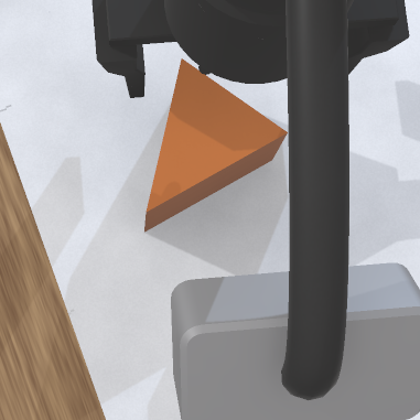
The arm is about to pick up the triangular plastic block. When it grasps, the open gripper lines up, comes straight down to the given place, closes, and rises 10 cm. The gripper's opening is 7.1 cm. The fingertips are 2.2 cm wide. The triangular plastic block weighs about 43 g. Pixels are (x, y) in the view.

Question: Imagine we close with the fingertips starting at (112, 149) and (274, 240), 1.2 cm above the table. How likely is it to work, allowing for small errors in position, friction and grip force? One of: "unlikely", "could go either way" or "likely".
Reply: likely
